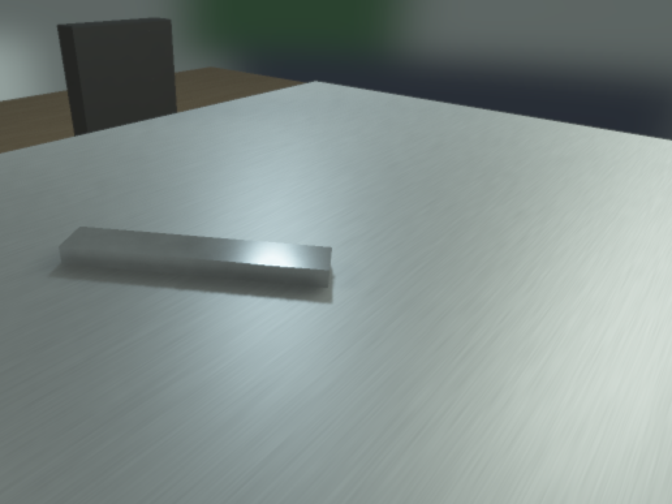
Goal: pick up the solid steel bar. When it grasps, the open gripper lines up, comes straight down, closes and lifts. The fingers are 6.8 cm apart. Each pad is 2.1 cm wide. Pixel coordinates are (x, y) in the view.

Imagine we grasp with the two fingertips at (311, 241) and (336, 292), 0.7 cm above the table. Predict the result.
It swings in the fingers, since they grip too far from its center of mass.
